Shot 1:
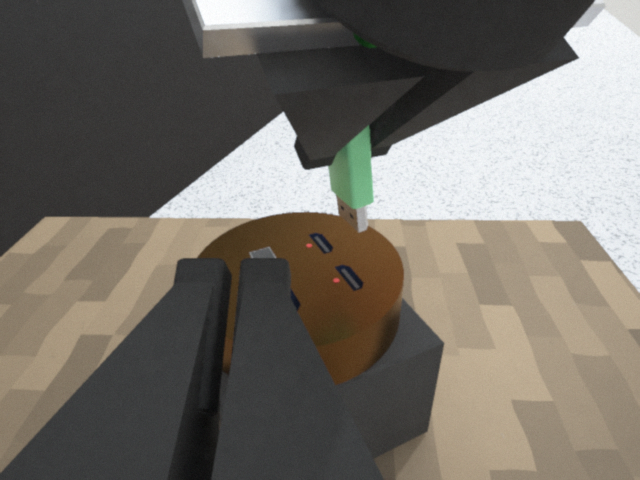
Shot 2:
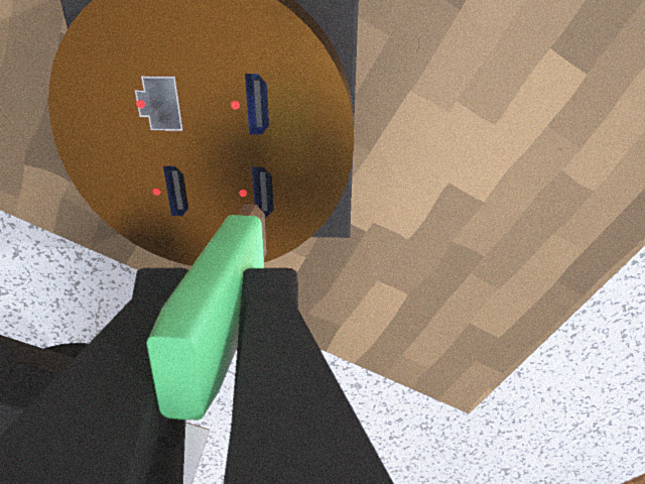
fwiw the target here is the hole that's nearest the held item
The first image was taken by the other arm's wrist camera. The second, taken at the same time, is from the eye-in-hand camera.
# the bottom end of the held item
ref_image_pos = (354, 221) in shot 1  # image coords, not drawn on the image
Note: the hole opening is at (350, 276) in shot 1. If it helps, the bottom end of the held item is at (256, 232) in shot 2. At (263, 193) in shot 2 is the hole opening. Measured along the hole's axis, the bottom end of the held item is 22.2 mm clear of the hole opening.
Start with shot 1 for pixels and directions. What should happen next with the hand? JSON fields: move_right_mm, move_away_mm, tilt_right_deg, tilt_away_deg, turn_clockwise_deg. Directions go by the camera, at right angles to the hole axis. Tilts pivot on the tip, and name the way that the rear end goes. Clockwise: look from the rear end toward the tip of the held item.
{"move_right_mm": -1.1, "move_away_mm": -0.9, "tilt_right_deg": 6, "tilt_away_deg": -1, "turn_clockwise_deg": 0}
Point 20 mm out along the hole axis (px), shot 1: (350, 228)
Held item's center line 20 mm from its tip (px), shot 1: (348, 163)
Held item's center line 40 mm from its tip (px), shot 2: (196, 343)
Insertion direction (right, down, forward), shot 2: [0.04, -0.50, 0.86]
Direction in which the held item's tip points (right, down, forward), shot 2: [0.11, -0.45, 0.89]
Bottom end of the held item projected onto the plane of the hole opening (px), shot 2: (268, 192)
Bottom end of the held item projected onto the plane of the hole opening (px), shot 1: (353, 274)
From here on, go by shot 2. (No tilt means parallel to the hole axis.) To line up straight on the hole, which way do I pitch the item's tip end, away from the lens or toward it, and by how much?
Toward the lens, 2°
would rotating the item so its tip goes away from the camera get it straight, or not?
no
